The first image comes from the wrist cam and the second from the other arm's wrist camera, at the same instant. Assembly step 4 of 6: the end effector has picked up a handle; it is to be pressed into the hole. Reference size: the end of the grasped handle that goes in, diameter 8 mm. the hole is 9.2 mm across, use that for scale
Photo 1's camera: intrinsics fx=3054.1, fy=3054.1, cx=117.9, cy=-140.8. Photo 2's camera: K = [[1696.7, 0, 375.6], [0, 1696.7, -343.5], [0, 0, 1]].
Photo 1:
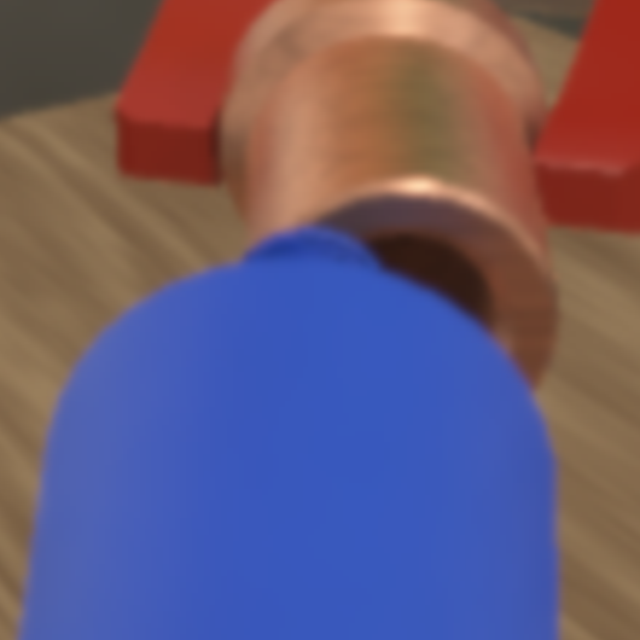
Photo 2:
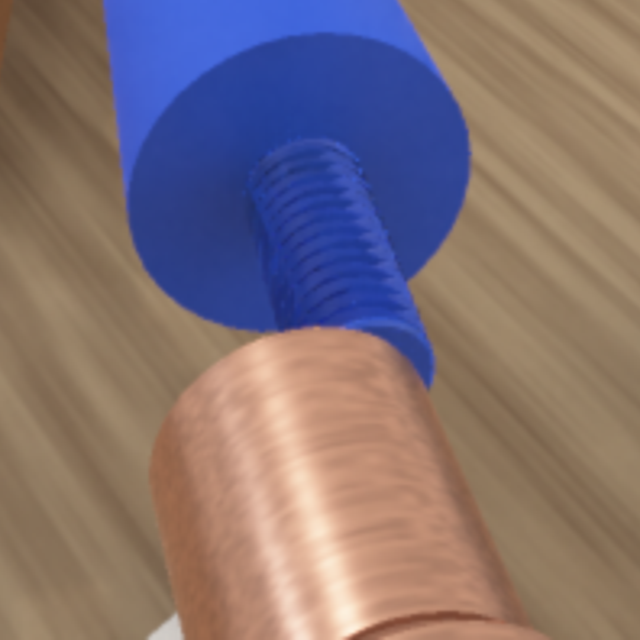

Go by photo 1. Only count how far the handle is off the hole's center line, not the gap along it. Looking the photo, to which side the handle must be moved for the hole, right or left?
Right

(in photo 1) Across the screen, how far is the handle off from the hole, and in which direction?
4.5 mm to the left

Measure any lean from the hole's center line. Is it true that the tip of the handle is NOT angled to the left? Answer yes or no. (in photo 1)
yes

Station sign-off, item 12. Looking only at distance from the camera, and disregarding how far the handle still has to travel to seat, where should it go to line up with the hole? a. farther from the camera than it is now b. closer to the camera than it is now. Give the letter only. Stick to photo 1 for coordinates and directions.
a

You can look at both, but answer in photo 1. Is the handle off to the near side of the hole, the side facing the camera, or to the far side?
near

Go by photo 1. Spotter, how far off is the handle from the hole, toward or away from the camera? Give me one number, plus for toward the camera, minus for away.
+2.3 mm
